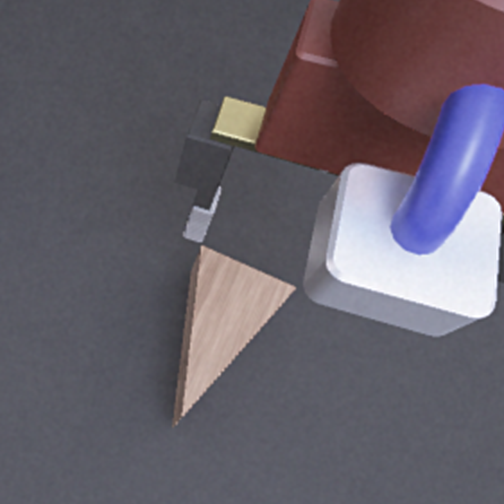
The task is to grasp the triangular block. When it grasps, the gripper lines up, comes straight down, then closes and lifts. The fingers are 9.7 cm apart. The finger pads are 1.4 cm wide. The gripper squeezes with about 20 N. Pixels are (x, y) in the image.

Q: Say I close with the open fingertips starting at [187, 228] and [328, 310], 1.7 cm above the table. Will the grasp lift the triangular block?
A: No
